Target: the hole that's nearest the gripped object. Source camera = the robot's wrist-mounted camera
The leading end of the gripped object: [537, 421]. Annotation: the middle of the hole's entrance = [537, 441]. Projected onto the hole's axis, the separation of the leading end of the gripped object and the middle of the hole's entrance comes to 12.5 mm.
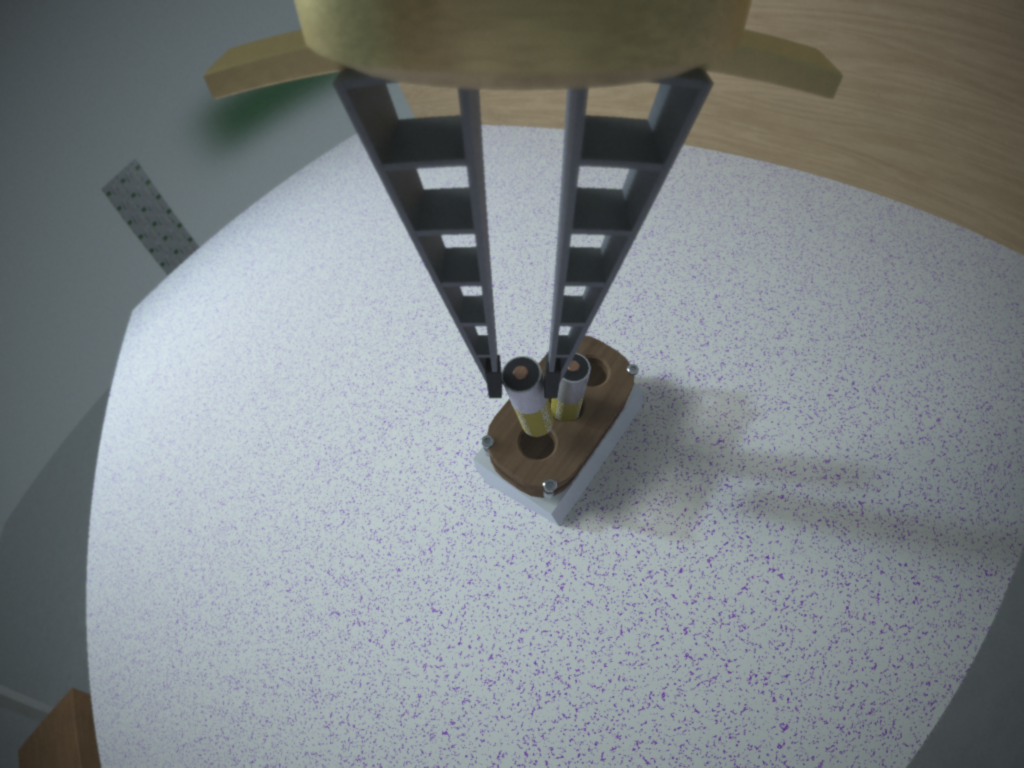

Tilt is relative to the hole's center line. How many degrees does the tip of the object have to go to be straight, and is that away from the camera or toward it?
4.4°, toward the camera
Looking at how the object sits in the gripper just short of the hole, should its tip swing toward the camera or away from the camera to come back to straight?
Its tip should swing 4.4° toward the camera.
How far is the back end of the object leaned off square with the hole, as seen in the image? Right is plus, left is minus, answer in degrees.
-7.8°
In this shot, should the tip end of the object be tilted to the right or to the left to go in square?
It should be tilted to the left.
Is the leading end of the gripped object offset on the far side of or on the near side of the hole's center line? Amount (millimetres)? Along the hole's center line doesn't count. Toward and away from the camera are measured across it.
Far side, 4.8 mm
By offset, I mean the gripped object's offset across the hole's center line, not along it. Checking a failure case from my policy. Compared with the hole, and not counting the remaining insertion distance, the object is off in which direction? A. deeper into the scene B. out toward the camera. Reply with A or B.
A
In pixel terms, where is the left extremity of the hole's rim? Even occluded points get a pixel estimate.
[520, 440]
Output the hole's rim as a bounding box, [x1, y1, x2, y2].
[519, 425, 555, 458]
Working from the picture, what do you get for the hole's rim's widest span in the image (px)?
36 px
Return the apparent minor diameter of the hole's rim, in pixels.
33 px
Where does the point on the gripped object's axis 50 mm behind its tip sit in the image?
[521, 373]
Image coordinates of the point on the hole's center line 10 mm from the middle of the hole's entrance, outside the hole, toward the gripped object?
[538, 433]
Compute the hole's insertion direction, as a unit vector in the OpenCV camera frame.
[0.00, 0.45, 0.89]
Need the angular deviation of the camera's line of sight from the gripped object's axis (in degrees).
20.4 deg
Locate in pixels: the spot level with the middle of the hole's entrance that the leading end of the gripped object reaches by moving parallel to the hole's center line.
[536, 432]
